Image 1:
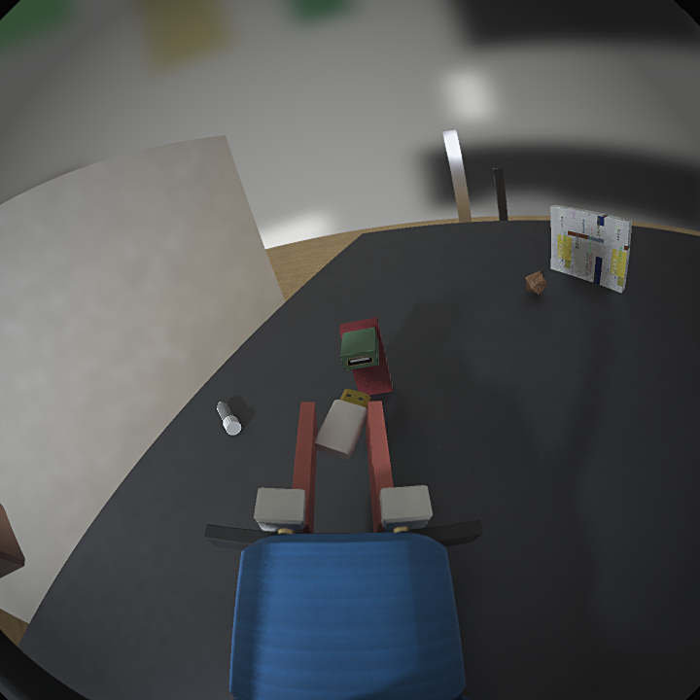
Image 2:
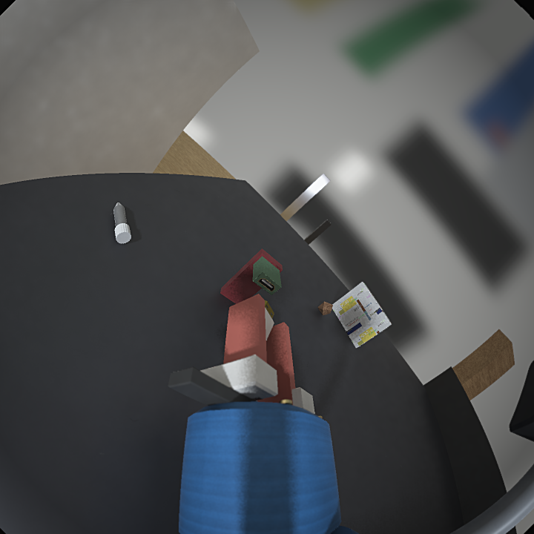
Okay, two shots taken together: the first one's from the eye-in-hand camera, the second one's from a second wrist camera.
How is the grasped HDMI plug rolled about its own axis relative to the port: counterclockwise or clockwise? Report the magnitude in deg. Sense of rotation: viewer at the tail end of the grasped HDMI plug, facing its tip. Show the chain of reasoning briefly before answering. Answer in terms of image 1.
Across its tip, its midline runs from [344, 389] to [370, 397]
Matched to the port, that would run from [345, 392] to [370, 394]
So it's rolled about 15° clockwise
=> 15 deg clockwise
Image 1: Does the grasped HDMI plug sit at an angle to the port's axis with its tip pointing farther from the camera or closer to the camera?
Closer
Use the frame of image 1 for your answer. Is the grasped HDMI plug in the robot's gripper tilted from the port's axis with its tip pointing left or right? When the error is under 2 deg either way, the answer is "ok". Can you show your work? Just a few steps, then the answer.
Tip at [357, 393]
30 mm back along its center line: [335, 443]
If it were straight, that would be at [354, 440]
The difference has a component of 19.9 px left
At about 2.27 px/mm, that's 19.9 / 2.27 = 8.8 mm
Its tail end leans asin(8.8 / 30) = 17° that way, so its tip points right
=> Right
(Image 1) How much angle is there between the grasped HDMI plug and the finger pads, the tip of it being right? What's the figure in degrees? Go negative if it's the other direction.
22
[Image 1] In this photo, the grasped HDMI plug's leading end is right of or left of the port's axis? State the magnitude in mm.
0.1 mm left
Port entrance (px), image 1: [359, 360]
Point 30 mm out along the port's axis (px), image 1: [357, 396]
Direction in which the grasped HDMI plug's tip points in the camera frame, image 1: [0.36, -0.68, 0.64]
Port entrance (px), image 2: [267, 284]
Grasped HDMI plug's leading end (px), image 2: [268, 308]
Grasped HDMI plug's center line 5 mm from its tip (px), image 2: [266, 311]
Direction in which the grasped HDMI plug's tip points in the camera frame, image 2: [0.29, -0.37, 0.88]
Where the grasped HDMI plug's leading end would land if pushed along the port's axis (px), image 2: [267, 284]
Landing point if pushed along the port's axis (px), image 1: [359, 360]
